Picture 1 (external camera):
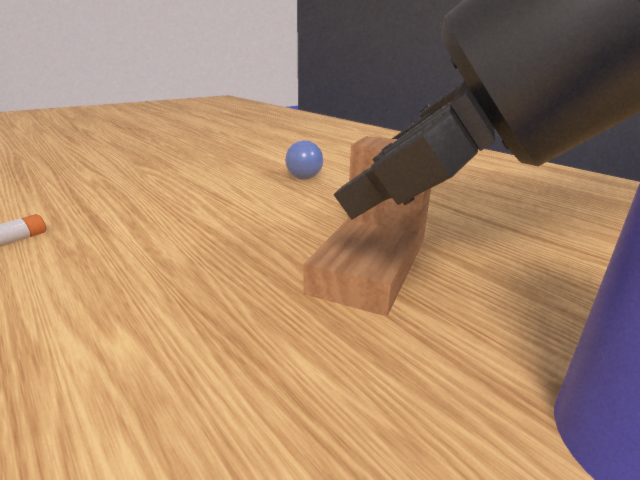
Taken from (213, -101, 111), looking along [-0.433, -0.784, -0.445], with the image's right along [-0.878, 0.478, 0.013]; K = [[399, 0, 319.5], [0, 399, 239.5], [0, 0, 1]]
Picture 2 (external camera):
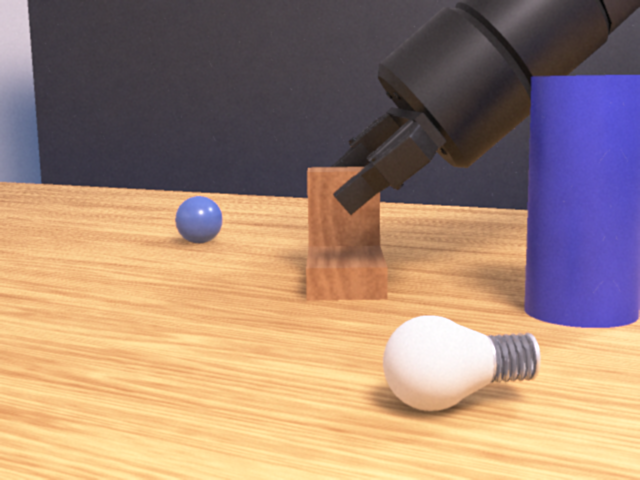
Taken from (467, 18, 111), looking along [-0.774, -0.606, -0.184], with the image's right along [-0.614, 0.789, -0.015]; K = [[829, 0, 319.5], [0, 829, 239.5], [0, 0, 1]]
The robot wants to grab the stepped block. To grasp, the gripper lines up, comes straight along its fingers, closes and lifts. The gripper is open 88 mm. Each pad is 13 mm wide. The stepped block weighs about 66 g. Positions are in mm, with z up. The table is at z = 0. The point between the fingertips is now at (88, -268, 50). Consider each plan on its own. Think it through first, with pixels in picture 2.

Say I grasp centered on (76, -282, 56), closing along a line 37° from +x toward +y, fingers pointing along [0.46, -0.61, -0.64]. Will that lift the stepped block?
Open fingertips: (327, 187) and (328, 171)
Their height above the table: 56 mm
Way in: clear.
The fingers overlap it by 16 mm from their tips.
Width at the pads: 24 mm
Once gripped, the pads press on it head-on.
Weight: about 66 g
Center of mass: (344, 239)
The pads can hold that.
Answer: Yes.

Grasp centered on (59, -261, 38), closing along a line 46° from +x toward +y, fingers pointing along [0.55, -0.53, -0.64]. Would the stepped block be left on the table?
Open fingertips: (358, 198) and (388, 219)
Their height above the table: 38 mm
Way in: clear.
The fingers overlap it by 12 mm from their tips.
Width at the pads: 26 mm
Once gripped, the pads press on it head-on.
Weight: about 66 g
Center of mass: (344, 239)
The pads can hold that.
Answer: No

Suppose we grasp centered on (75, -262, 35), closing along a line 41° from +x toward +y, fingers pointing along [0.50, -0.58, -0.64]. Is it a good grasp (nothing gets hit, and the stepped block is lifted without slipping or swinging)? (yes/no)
Open fingertips: (349, 205) and (363, 228)
Their height above the table: 35 mm
Way in: a finger hits the cylinder at (580, 76).
Answer: no

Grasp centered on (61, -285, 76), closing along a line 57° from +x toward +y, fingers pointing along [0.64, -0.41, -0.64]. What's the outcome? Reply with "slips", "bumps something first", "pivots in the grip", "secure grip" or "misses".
Open fingertips: (315, 138) and (366, 147)
Their height above the table: 76 mm
Way in: clear.
Between the pads: nothing. They close 13 mm to the side of it.
Answer: misses

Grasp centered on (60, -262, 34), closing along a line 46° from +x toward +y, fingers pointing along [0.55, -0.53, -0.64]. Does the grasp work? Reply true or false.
Open fingertips: (356, 204) and (386, 226)
Their height above the table: 34 mm
Way in: clear.
The fingers overlap it by 15 mm from their tips.
Width at the pads: 26 mm
Once gripped, the pads press on it head-on.
Weight: about 66 g
Center of mass: (344, 239)
The pads can hold that.
Answer: true

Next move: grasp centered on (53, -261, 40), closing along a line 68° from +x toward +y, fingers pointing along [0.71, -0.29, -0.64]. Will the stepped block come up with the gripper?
Open fingertips: (340, 196) and (421, 212)
Their height above the table: 40 mm
Way in: clear.
The fingers overlap it by 10 mm from their tips.
They meet a corner or a slope.
That's too steep for friction to hold.
Answer: No
